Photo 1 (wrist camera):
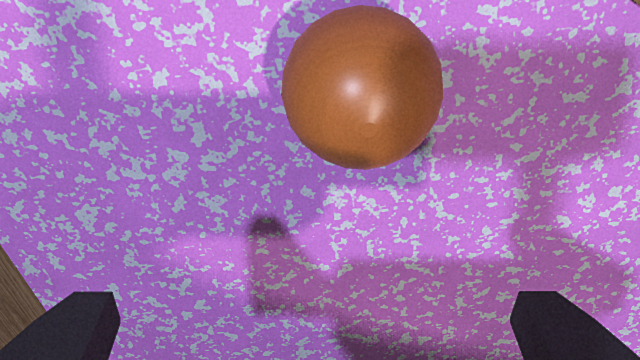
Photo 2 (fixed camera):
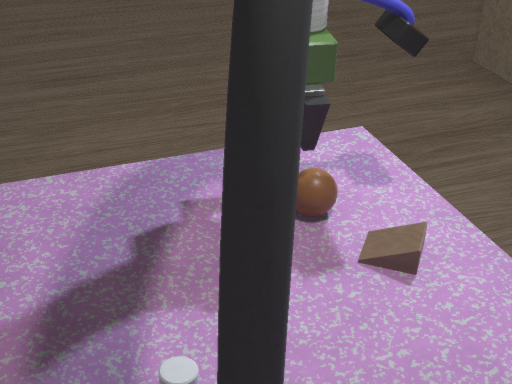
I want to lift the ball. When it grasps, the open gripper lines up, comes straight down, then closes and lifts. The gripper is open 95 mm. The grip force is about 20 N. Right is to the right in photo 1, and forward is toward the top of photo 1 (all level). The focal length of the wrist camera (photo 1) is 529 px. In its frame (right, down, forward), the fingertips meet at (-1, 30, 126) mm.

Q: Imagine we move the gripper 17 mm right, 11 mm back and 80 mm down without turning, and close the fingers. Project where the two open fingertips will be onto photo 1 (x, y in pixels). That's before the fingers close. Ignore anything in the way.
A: (231, 158) and (485, 159)

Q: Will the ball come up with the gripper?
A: No
